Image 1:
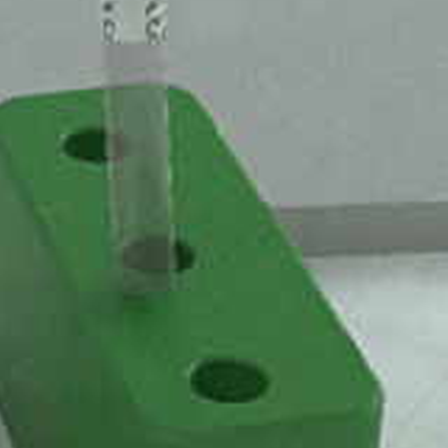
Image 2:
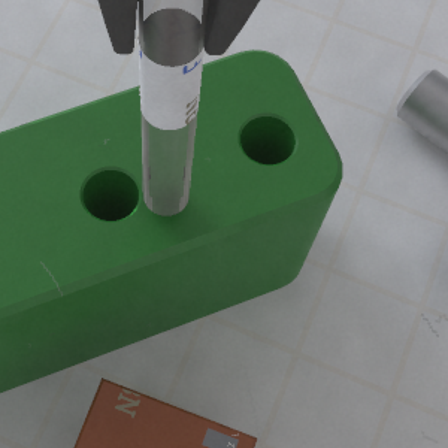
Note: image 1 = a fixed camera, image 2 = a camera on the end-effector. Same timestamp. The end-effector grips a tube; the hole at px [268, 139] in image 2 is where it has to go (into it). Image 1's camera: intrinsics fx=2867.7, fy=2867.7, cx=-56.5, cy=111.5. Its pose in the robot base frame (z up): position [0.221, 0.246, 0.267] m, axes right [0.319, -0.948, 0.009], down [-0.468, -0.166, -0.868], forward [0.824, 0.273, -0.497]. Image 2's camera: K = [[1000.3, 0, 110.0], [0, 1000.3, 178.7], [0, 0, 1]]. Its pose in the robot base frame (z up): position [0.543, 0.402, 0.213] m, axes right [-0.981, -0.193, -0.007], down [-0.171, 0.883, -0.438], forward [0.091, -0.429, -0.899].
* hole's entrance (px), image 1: (228, 378)
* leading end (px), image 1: (145, 281)
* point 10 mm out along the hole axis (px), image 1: (232, 316)
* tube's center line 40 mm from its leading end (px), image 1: (132, 23)
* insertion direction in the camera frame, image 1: [-0.01, 0.87, 0.50]
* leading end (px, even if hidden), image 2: (166, 196)
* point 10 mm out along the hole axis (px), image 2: (275, 112)
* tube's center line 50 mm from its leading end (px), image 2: (170, 69)
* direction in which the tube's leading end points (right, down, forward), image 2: [0.04, 0.36, 0.93]
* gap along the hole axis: 1.6 mm
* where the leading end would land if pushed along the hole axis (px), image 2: (165, 199)
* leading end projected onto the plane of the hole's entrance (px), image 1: (144, 291)
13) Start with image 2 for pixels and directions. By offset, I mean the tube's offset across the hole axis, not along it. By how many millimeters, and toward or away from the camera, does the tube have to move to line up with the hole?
16.5 mm away from the camera.
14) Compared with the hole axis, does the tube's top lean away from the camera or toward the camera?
toward
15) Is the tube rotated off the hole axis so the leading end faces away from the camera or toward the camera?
away
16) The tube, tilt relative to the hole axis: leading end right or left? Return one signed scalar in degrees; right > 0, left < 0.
1
